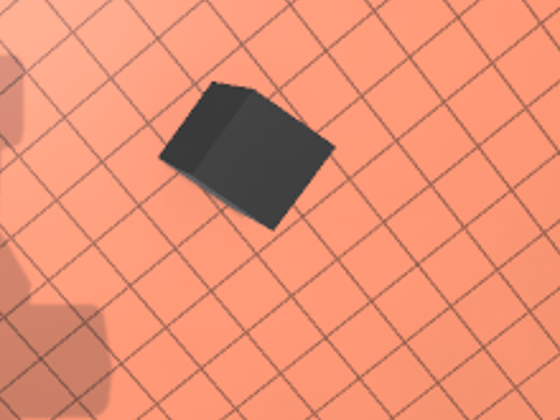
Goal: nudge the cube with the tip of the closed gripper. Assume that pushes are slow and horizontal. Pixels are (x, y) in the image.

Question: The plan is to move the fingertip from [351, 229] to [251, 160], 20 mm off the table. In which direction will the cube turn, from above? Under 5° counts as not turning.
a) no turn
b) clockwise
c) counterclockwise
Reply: a
